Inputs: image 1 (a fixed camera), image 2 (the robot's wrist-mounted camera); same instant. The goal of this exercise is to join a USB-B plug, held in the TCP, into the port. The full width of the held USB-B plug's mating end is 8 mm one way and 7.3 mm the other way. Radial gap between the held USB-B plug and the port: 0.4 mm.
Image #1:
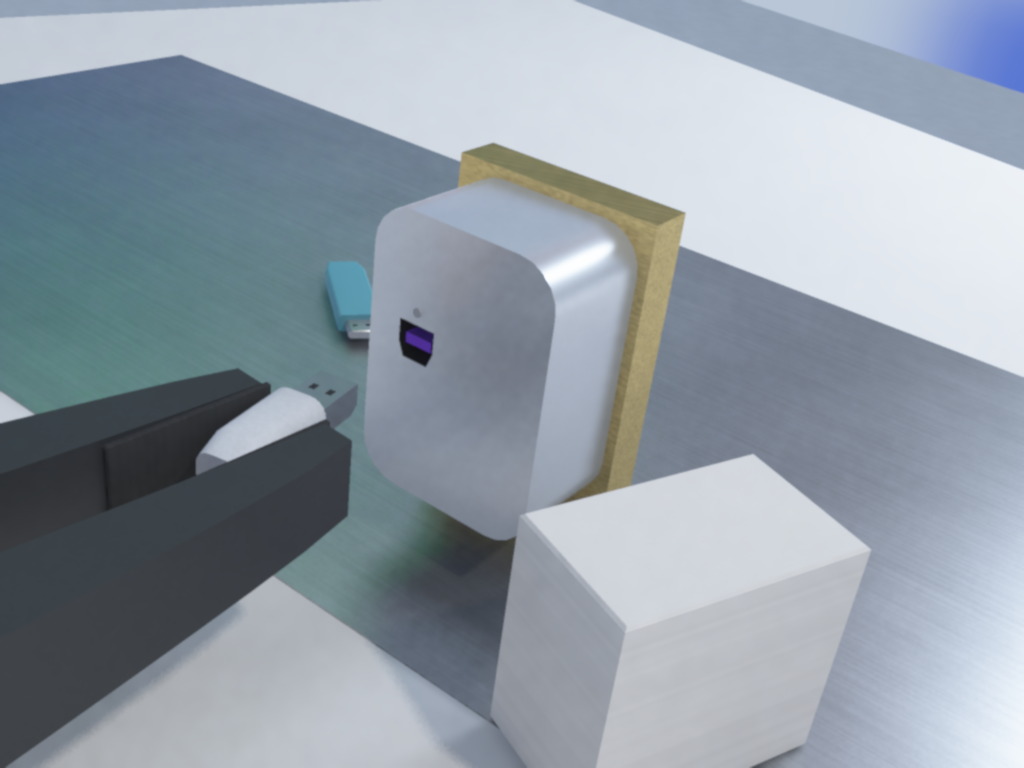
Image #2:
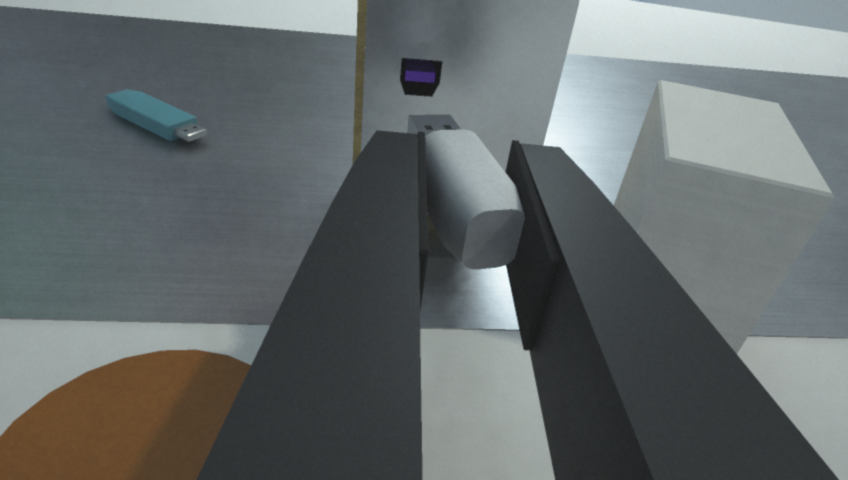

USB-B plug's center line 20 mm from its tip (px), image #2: (460, 187)
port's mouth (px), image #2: (420, 78)
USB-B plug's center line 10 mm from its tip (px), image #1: (307, 417)
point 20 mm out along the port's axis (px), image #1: (342, 378)

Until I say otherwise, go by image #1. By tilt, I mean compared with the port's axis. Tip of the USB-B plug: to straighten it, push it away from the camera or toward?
Toward

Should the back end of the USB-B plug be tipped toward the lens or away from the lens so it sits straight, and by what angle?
Away from the lens, 8°
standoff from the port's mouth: 20.8 mm
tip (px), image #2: (427, 132)
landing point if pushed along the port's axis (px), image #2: (419, 91)

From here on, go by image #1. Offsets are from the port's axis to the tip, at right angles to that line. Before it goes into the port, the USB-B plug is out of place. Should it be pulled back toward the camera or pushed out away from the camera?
Pulled back

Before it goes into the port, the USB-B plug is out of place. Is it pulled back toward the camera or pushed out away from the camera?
Pushed out
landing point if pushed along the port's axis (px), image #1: (415, 356)
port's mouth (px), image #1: (415, 343)

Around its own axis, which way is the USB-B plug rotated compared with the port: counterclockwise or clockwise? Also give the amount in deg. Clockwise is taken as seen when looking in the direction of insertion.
0 degrees
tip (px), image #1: (339, 393)

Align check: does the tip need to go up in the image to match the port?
yes

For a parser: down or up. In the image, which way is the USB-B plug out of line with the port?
down

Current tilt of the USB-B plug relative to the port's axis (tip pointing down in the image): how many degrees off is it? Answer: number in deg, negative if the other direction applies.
-7
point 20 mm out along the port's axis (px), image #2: (427, 116)
